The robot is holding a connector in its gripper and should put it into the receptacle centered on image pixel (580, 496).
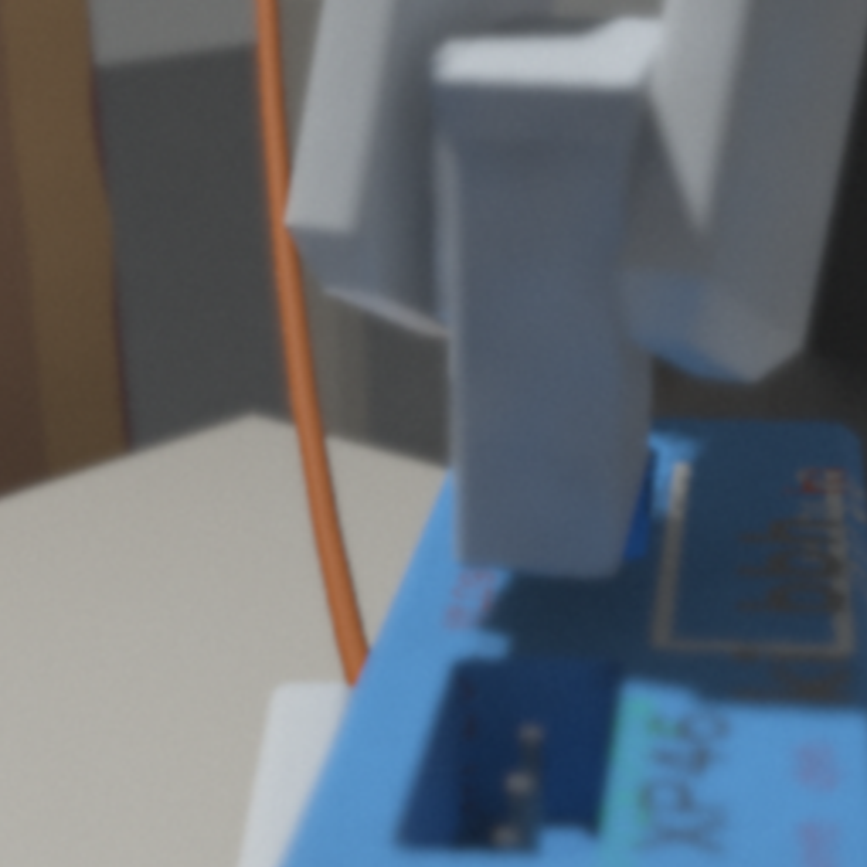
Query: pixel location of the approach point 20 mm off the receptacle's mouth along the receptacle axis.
(579, 74)

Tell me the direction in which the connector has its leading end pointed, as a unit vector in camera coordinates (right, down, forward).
[-0.02, 0.87, 0.49]

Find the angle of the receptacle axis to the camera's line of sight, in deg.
70 deg

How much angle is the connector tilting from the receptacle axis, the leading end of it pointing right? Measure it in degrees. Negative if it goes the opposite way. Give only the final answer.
-1

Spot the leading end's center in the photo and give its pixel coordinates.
(558, 508)

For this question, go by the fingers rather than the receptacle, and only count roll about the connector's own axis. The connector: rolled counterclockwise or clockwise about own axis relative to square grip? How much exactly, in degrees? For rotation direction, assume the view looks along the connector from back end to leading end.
Counterclockwise, 19 deg

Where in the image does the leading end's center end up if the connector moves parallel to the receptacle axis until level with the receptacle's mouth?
(558, 587)

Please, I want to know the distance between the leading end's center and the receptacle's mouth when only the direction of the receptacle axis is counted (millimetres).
4 mm

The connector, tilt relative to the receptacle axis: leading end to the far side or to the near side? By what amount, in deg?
0 deg

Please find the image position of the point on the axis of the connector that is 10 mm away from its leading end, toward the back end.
(560, 279)

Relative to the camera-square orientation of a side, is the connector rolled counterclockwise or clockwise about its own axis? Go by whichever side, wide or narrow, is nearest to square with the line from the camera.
Clockwise

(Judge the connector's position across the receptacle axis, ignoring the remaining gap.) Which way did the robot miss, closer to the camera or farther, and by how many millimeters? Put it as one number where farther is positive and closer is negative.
-12 mm

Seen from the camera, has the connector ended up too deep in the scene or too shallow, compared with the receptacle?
Too shallow

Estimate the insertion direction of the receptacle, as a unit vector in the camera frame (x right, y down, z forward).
[0.00, 0.87, 0.49]

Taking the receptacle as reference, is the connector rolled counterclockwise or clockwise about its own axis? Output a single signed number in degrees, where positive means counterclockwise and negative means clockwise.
-2

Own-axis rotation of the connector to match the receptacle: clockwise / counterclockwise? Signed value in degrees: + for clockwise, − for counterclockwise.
-2
